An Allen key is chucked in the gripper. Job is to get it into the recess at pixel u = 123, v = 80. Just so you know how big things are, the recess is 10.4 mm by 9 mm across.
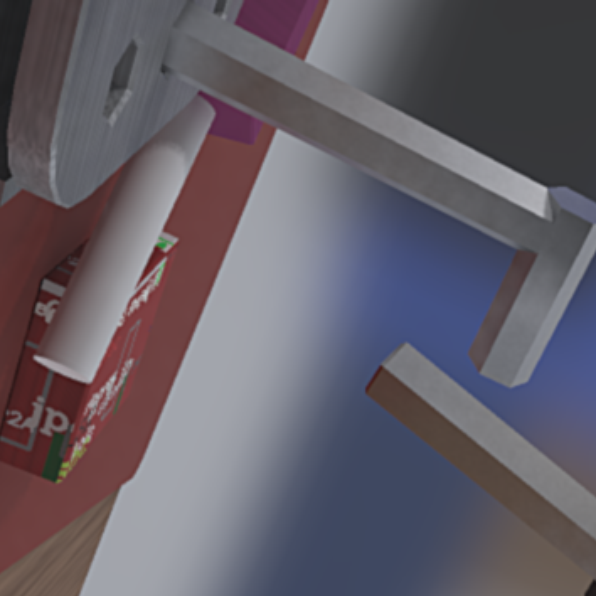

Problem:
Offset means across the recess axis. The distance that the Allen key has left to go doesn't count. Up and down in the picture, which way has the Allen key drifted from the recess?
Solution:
Down
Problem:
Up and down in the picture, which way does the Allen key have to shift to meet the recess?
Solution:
Up
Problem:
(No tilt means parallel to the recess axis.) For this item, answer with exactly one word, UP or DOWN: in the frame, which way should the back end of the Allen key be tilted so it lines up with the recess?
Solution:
UP
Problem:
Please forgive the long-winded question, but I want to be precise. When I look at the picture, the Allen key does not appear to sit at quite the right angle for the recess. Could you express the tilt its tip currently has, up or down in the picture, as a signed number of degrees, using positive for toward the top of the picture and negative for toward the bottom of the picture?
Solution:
+15°
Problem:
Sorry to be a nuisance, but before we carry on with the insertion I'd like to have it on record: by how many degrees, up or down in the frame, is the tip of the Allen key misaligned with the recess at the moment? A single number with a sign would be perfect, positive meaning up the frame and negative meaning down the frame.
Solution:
+15°
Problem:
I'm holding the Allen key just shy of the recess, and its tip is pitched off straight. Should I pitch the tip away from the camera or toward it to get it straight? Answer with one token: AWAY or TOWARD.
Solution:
TOWARD
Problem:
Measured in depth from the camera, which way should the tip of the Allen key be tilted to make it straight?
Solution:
Toward the camera
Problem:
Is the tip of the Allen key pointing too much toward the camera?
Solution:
No
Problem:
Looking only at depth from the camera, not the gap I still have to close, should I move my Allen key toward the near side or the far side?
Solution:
Toward the near side.
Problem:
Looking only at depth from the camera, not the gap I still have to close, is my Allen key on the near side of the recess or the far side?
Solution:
It's on the far side.
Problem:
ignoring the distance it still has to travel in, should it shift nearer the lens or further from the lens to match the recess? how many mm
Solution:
nearer the lens, 6.5 mm
